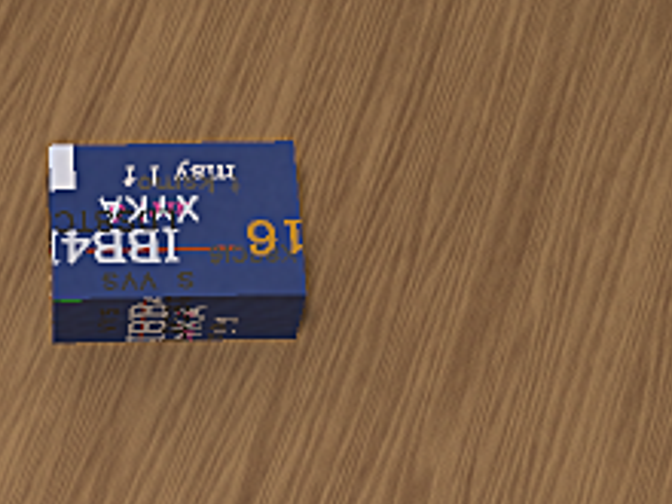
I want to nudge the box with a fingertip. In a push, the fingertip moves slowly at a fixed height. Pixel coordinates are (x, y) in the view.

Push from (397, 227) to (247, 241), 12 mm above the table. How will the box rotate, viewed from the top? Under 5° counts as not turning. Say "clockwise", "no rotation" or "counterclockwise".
no rotation
